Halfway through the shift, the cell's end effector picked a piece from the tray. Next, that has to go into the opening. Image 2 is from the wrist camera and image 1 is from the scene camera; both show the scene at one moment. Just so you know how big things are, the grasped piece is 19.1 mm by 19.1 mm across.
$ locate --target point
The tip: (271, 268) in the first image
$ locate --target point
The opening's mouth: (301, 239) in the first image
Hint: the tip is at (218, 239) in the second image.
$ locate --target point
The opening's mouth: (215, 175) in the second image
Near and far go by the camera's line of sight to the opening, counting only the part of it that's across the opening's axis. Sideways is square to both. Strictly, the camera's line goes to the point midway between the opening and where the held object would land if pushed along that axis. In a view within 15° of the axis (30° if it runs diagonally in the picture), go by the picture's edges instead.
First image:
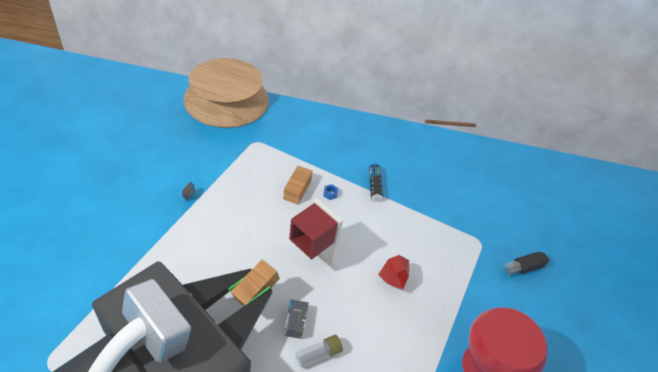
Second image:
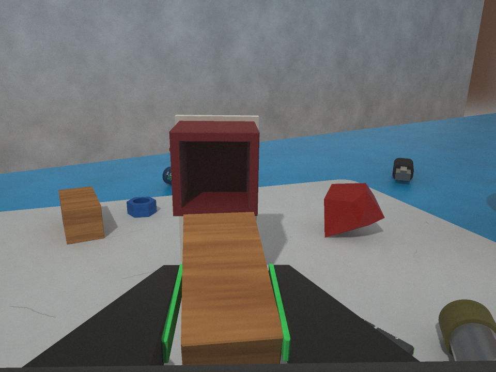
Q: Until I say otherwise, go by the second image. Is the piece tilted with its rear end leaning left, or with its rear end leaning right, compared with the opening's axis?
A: Right
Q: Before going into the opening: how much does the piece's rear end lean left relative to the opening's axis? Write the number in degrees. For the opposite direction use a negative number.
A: -6
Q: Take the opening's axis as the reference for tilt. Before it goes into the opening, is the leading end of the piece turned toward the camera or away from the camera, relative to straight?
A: toward
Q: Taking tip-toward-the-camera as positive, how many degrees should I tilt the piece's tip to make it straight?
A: -14 degrees
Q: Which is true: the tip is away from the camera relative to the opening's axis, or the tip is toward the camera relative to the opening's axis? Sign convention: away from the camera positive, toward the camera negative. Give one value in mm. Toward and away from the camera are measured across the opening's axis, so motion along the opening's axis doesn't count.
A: 8
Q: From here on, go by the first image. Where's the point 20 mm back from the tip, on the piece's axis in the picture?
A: (256, 284)
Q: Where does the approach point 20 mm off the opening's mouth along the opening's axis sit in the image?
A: (285, 250)
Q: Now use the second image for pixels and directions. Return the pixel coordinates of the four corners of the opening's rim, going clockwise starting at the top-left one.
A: (178, 141), (250, 141), (249, 208), (181, 208)
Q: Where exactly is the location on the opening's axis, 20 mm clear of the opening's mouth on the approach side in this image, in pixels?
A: (213, 191)
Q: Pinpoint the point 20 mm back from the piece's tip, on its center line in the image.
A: (224, 292)
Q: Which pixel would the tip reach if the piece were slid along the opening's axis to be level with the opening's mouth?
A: (221, 196)
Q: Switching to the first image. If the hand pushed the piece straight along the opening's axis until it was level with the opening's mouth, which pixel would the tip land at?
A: (302, 246)
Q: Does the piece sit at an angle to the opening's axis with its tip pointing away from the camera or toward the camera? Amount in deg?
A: 11° toward
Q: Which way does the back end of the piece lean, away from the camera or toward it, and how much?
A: Away from the camera, 11 degrees.
